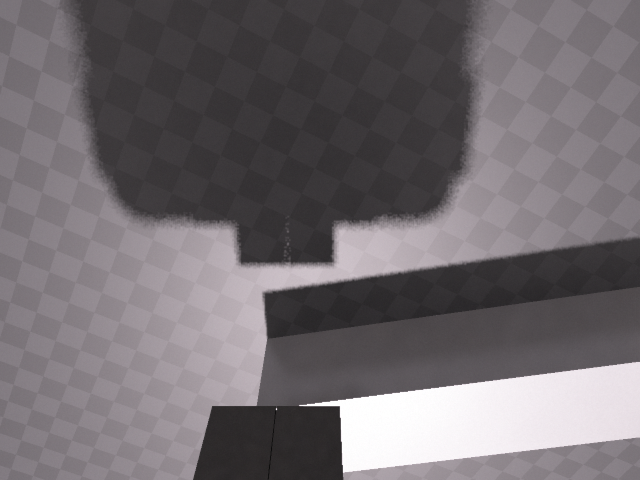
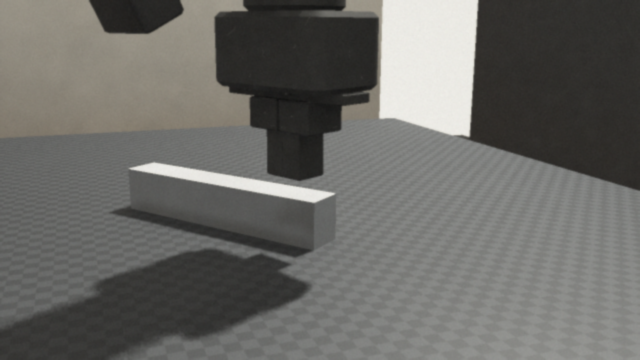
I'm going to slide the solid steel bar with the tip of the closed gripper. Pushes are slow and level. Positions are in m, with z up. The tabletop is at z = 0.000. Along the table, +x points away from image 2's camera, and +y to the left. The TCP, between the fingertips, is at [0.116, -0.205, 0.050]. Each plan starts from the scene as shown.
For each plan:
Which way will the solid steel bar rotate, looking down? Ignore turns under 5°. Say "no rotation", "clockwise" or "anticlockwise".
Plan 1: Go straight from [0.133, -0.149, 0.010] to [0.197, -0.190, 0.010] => anticlockwise
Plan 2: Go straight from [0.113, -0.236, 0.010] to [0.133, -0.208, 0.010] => no rotation
